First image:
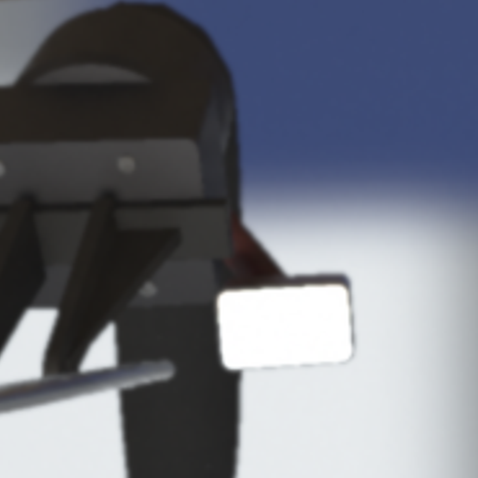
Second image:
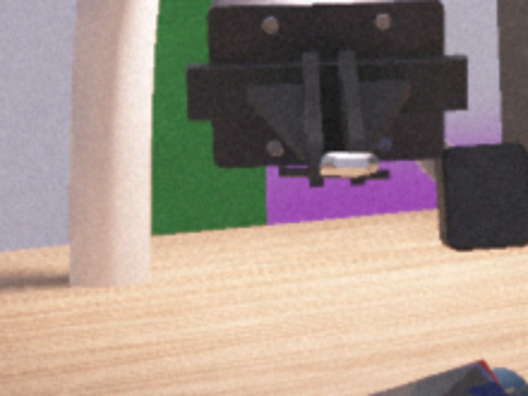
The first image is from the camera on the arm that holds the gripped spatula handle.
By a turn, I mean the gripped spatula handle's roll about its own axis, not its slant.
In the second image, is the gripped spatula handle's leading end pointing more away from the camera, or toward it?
toward
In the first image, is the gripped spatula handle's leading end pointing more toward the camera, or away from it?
away
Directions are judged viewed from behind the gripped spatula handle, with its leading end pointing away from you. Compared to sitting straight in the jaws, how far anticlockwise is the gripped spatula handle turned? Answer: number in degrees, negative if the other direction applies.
+4
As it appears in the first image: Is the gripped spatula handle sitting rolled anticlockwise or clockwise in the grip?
anticlockwise
